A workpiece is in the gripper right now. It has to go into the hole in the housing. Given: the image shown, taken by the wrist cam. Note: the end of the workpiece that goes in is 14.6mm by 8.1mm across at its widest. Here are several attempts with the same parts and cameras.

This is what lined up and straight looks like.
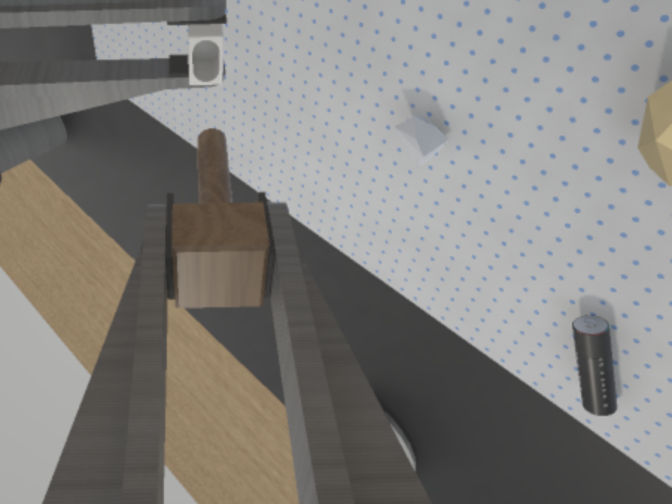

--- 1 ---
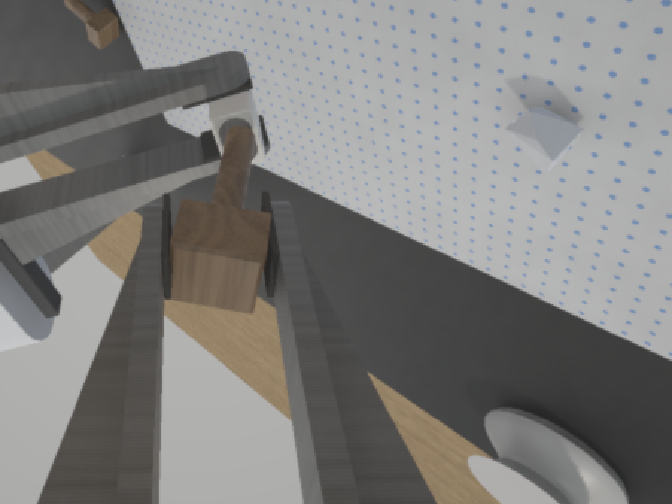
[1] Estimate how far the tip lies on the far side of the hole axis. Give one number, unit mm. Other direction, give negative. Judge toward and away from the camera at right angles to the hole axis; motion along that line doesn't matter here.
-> 0.5

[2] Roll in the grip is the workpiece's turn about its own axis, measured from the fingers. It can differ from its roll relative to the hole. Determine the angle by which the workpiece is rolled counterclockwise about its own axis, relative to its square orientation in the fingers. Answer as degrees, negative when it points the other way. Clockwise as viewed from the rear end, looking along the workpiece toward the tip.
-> -4

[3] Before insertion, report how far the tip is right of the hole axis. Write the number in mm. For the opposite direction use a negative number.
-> 0.1

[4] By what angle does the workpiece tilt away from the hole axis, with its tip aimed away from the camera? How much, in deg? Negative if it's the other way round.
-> -1
